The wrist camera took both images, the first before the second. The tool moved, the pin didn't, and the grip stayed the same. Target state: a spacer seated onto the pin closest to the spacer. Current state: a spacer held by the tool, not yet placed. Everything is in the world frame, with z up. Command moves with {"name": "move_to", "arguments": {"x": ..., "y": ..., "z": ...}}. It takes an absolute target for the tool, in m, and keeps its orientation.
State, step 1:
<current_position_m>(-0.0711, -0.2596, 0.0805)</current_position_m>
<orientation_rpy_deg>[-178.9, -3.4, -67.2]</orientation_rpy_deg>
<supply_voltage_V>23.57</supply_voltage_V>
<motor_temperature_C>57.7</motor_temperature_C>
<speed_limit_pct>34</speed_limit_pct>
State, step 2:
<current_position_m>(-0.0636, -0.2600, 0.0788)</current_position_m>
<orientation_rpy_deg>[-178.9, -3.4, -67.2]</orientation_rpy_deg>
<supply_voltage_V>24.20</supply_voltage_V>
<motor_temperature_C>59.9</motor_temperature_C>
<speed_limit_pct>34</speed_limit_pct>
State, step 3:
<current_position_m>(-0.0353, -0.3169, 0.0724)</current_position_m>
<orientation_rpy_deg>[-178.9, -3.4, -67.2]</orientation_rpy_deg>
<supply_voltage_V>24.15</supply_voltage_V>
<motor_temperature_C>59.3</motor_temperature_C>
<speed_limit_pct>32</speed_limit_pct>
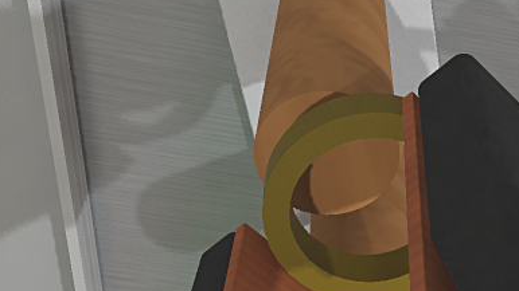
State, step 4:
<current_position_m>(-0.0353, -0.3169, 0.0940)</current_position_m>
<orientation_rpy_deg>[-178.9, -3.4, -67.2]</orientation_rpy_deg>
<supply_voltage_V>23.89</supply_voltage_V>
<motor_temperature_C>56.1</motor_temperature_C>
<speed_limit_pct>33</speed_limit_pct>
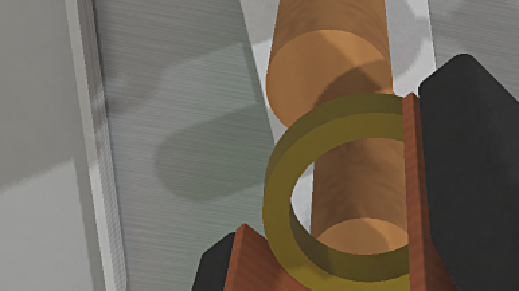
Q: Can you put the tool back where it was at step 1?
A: {"name": "move_to", "arguments": {"x": -0.0711, "y": -0.2596, "z": 0.0805}}

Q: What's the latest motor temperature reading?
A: 56.1 C

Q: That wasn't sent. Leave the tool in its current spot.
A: {"name": "move_to", "arguments": {"x": -0.0353, "y": -0.3169, "z": 0.0940}}
